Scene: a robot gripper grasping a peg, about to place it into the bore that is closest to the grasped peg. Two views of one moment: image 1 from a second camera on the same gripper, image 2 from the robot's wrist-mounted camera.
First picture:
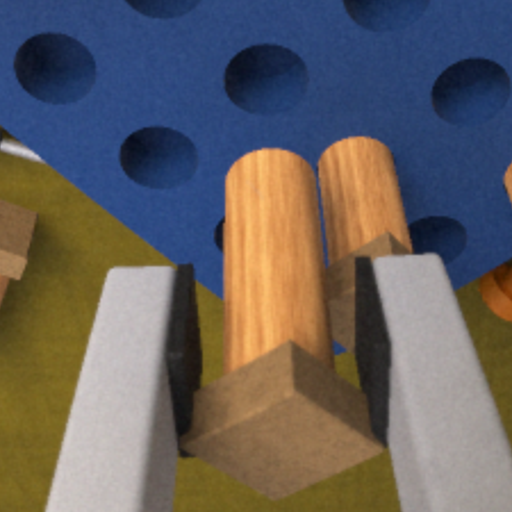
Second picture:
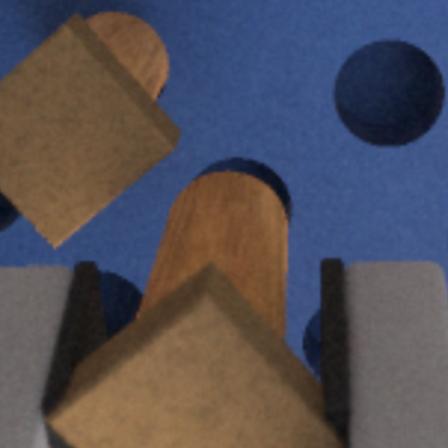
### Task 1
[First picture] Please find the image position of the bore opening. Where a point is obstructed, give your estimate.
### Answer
[266, 80]
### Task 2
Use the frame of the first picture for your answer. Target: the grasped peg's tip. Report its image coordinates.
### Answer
[270, 181]
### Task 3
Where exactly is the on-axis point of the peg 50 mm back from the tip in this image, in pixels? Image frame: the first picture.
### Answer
[280, 395]
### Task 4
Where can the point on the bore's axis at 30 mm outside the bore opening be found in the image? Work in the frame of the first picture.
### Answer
[270, 171]
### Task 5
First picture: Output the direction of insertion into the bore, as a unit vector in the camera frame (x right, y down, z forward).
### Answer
[-0.05, -0.59, 0.81]
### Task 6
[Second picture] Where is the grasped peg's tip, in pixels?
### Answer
[228, 226]
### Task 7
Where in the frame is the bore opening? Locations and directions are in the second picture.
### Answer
[238, 209]
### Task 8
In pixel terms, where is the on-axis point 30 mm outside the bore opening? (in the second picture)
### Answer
[228, 276]
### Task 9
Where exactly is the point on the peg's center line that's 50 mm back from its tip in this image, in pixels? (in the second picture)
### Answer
[201, 386]
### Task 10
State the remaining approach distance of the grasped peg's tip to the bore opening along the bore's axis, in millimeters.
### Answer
26 mm
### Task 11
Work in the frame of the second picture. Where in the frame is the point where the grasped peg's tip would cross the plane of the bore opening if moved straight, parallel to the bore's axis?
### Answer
[237, 174]
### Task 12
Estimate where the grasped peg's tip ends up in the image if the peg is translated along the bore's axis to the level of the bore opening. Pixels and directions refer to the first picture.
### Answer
[267, 104]
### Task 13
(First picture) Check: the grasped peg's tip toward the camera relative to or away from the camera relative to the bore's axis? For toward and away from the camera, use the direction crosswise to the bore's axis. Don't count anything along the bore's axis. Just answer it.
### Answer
away
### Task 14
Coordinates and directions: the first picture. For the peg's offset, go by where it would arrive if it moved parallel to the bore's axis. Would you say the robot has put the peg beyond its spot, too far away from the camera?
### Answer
Yes
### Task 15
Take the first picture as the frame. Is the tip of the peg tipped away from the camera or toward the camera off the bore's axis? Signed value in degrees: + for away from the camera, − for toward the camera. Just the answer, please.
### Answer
0.0
